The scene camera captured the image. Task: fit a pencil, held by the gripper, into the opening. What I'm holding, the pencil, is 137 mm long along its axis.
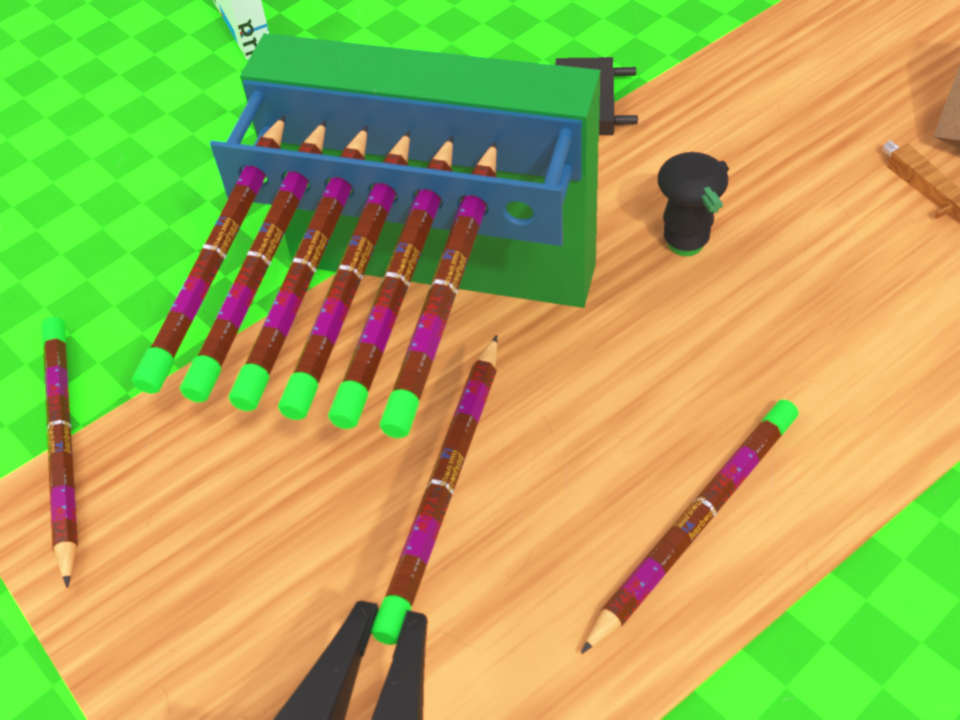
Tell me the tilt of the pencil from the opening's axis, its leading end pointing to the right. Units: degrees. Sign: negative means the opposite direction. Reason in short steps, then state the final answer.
Leading end at (496, 335)
50 mm back along its center line: (460, 432)
If it were straight, that would be at (464, 439)
The difference has a component of 5.6 px to the left
At about 2.7 px/mm, that's 5.6 / 2.7 = 2.1 mm
Its rear end leans asin(2.1 / 50) = 2° that way, so its leading end points to the right
So: 2
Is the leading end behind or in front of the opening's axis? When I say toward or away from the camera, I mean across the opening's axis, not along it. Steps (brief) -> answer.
Leading end at (496, 335), opening at (518, 213)
Gap along the axis ≈ 16.5 mm
Pushed straight in, it lands at (506, 304)
Its miss has a component of 90.5 px away from the viewer
Scale that way ≈ 1.68 px/mm
Offset = 90.5 / 1.68 = 53.9 mm
So: behind
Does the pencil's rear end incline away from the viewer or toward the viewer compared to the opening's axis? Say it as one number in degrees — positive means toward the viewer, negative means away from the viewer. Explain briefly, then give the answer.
If it were straight, the pencil would be seen about 54° from end-on
It's seen about 49° from end-on
Its rear end leans 54 - 49 = 5° toward the viewer, so its leading end points away from the viewer
So: 5
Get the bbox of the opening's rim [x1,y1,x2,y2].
[504, 202, 532, 223]
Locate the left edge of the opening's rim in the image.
(504, 208)
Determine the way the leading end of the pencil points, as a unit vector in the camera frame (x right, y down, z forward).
[0.28, -0.72, 0.63]
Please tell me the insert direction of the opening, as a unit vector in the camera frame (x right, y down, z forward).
[0.25, -0.78, 0.57]
